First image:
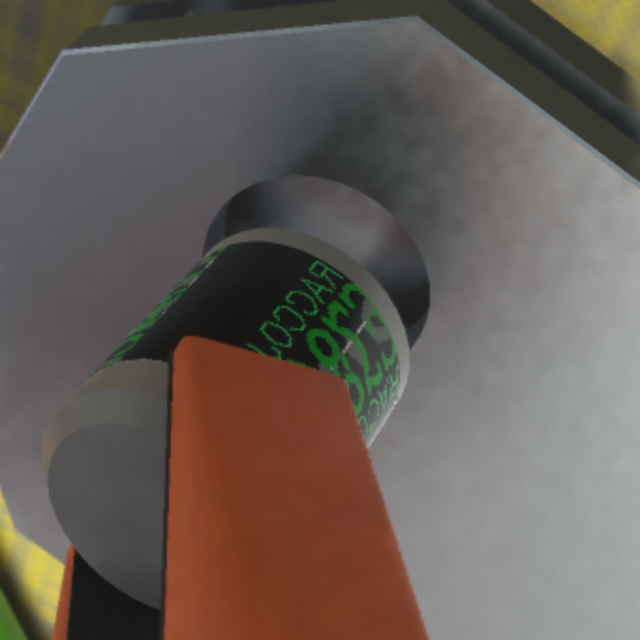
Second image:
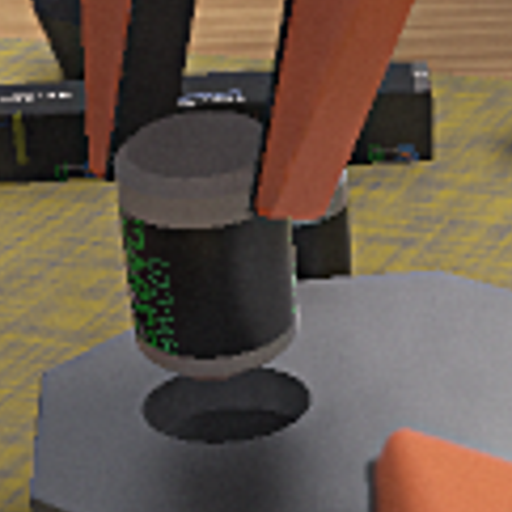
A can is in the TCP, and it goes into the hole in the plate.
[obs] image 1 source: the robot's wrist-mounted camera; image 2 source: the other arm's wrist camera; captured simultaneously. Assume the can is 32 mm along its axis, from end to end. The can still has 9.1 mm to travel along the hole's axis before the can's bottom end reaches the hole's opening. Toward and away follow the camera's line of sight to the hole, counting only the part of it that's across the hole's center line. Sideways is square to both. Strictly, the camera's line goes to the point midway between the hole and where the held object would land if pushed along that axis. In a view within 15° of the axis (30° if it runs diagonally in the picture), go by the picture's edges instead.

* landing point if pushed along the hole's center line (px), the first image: (329, 277)
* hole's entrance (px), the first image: (313, 281)
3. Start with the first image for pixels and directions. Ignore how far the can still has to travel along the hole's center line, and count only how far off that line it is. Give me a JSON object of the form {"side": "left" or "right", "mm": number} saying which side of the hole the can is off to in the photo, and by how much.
{"side": "right", "mm": 1.3}
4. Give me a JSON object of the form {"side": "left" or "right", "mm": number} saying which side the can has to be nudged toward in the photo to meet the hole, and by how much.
{"side": "left", "mm": 1.3}
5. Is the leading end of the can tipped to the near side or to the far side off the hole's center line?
near side
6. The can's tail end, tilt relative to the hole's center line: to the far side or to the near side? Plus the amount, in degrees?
4° to the far side
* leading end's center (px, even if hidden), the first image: (304, 323)
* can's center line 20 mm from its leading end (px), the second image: (205, 219)
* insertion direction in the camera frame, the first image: [0.35, -0.47, 0.81]
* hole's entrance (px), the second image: (226, 402)
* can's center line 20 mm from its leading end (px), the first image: (212, 440)
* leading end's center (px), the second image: (217, 341)
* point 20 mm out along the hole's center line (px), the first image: (253, 389)
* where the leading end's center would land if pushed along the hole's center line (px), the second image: (222, 397)
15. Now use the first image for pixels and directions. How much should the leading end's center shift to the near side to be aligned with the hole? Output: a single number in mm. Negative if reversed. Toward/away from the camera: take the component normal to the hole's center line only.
-1.5
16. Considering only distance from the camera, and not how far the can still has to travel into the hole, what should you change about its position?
Move it farther from the camera
